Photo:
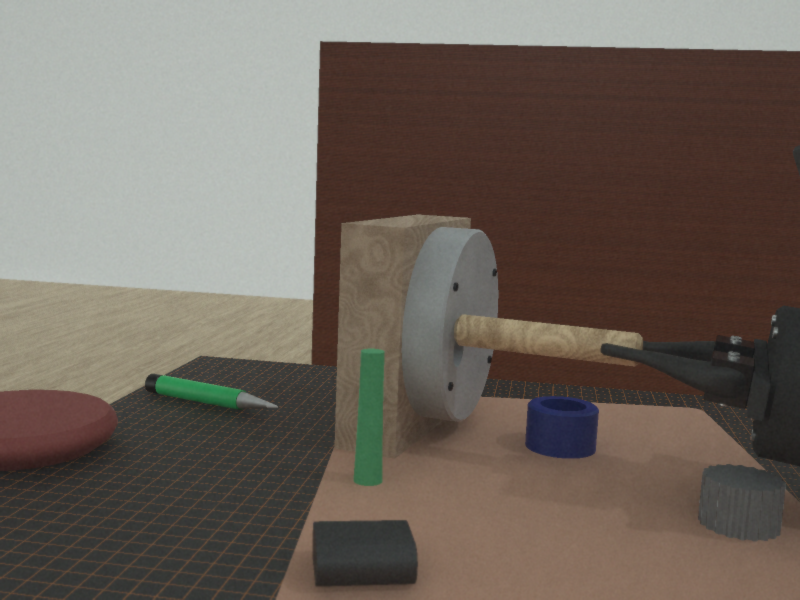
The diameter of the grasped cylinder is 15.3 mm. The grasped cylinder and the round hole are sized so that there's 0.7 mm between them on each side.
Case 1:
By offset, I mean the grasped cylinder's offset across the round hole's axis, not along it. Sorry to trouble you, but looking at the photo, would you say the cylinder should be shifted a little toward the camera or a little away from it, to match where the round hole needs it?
away
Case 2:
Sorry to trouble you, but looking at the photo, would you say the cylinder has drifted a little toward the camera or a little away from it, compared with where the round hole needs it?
toward
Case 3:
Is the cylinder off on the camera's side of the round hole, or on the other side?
the camera's side
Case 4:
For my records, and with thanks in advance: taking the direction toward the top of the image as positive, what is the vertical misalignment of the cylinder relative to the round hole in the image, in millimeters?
+10.1 mm
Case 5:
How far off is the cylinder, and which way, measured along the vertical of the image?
10.1 mm toward the top
